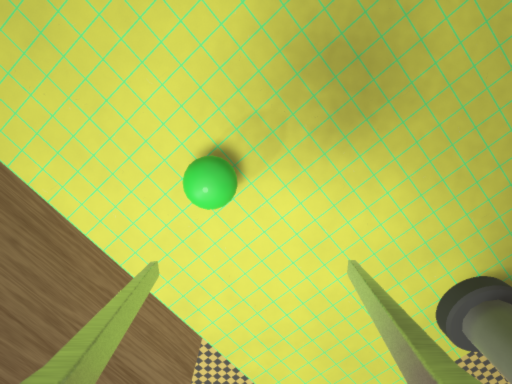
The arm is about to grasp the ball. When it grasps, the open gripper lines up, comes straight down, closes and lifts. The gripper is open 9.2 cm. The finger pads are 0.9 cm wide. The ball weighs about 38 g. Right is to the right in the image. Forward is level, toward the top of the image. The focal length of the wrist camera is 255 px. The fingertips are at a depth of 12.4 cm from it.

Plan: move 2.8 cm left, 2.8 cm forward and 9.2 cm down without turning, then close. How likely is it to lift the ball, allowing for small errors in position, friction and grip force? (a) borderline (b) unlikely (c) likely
b
